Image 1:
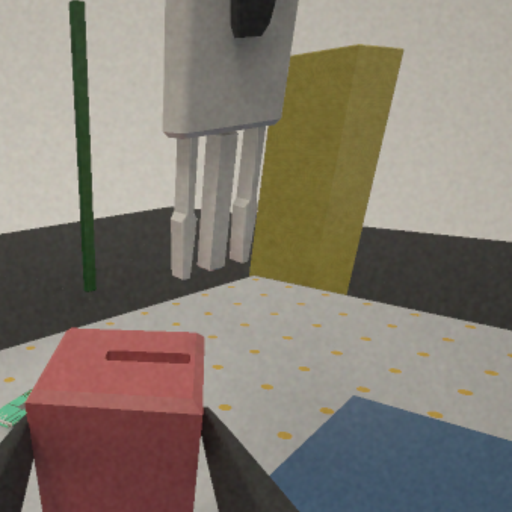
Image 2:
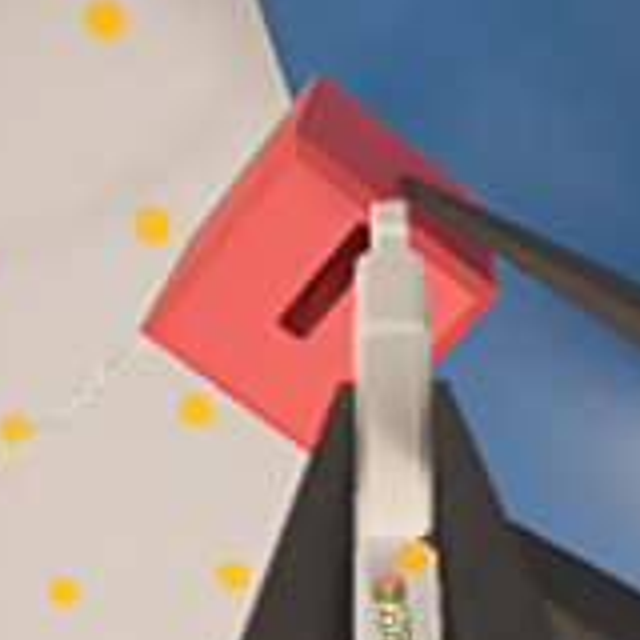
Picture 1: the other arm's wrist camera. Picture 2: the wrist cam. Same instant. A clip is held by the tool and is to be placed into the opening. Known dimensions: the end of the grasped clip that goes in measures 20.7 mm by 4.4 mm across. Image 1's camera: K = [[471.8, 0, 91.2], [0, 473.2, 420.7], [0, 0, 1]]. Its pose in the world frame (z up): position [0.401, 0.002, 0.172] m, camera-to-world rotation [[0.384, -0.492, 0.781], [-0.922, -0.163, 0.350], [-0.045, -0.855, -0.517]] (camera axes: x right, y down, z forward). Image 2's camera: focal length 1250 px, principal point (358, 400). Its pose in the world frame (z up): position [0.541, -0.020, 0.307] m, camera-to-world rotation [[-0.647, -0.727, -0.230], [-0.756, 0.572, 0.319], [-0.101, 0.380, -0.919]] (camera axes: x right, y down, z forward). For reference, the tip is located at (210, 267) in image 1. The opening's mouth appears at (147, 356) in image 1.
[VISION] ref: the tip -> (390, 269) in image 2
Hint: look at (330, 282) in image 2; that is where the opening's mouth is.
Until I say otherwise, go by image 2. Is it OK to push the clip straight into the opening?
Not yet. Roll the clip 40° clockwise, as seen from its back end. Shift the clip 8.3 mm left and 11.5 mm farther from the camera. Then guide it straight in.
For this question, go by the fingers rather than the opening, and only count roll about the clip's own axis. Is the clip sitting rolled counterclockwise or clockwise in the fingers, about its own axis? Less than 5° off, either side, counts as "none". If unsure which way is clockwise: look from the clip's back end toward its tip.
none
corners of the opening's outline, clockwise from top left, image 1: (107, 350), (190, 353), (189, 364), (103, 360)
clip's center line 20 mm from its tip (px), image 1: (219, 168)
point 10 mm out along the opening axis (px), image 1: (147, 321)
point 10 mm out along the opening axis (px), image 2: (326, 305)
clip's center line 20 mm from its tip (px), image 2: (391, 327)
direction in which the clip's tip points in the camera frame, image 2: [0.02, -0.44, 0.90]
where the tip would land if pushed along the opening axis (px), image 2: (393, 218)
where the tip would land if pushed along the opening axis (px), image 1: (202, 361)
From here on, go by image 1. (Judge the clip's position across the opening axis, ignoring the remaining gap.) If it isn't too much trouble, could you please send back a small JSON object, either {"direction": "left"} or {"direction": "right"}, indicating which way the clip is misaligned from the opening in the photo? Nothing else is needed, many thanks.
{"direction": "right"}
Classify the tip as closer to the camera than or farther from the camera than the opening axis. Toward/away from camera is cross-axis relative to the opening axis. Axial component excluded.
closer
